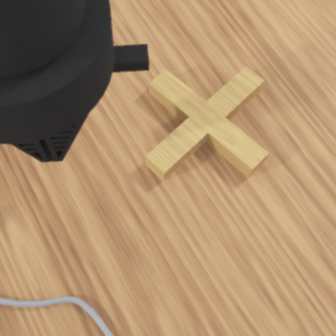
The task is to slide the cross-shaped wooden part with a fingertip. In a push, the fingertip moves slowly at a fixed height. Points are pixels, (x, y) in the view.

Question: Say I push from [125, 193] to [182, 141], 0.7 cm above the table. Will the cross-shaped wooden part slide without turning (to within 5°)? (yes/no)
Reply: yes
